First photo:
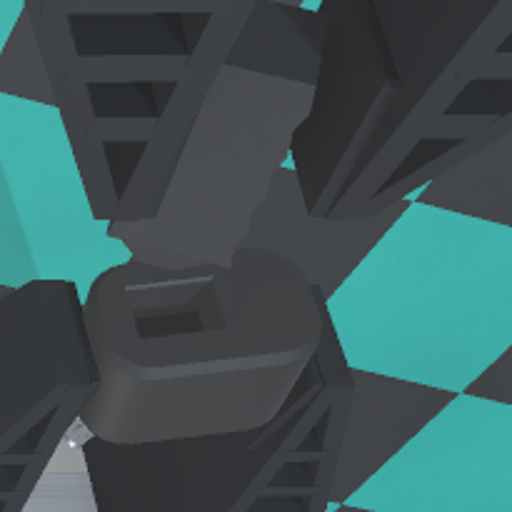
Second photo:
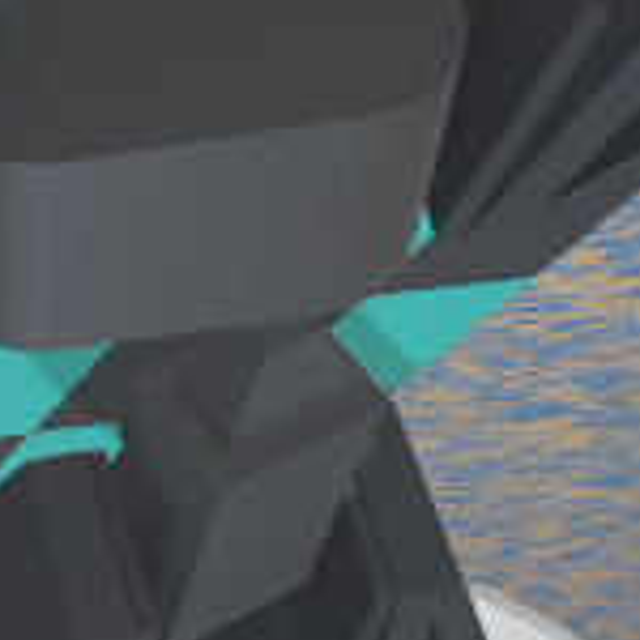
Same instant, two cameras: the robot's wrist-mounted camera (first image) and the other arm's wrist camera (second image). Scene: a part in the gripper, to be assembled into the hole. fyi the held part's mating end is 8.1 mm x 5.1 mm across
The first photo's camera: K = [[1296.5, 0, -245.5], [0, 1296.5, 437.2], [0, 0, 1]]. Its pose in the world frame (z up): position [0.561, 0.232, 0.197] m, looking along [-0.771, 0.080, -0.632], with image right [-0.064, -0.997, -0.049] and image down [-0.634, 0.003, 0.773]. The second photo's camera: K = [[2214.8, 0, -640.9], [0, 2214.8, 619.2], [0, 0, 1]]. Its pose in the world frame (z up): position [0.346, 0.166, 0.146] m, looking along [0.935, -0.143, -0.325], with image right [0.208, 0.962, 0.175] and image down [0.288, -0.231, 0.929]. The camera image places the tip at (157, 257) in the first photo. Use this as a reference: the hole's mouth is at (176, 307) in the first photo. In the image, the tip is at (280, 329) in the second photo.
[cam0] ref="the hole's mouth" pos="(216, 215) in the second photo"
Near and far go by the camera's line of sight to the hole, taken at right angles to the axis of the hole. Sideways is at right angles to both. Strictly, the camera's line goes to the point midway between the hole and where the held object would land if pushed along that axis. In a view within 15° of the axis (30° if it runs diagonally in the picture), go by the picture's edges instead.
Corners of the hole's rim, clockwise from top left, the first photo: (127, 288), (211, 278), (226, 326), (140, 337)
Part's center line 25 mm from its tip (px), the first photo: (237, 73)
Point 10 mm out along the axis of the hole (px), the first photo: (197, 253)
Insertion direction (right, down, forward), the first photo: [0.07, 0.46, 0.89]
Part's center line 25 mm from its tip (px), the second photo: (207, 541)
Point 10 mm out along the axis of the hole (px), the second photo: (201, 325)
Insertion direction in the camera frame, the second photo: [-0.24, -0.48, -0.85]
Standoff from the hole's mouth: 11 mm
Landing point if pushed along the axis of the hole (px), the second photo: (303, 209)
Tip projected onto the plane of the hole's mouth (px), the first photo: (137, 316)

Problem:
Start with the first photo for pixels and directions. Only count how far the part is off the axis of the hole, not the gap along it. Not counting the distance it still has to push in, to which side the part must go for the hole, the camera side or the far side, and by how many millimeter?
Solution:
To the far side, 3 mm.

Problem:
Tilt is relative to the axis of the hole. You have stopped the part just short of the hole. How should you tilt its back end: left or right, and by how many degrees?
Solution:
Left, 3°

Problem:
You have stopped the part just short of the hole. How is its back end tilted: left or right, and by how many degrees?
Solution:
Right, 3°

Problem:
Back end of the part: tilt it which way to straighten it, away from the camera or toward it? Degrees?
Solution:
Toward the camera, 4°

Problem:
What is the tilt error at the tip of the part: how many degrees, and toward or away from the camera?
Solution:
4° toward the camera

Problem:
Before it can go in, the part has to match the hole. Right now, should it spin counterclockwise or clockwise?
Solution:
counterclockwise

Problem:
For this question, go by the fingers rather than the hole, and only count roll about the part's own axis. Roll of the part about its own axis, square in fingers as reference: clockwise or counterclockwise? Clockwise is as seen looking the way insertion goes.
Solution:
Clockwise

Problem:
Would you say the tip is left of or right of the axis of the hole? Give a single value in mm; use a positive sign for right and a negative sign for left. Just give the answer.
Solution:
-3

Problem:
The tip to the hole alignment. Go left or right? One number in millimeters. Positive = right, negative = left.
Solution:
3

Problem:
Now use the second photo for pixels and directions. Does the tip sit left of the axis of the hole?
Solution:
No

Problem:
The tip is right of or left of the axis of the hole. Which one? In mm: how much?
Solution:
Right, 4 mm
